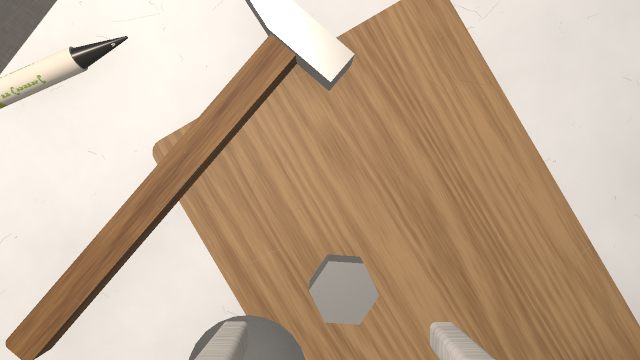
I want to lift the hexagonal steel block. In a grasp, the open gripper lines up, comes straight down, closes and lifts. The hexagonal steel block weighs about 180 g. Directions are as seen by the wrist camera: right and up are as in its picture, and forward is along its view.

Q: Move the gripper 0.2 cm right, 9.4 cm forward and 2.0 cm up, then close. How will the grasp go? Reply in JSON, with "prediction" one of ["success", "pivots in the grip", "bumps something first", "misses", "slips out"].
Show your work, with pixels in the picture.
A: Open fingertips: (280, 241) and (387, 241)
Their height above the table: 0.8 cm
Way in: clear.
Between the pads: nothing. They close 0.4 cm to the side of it.
Answer: {"prediction": "misses"}
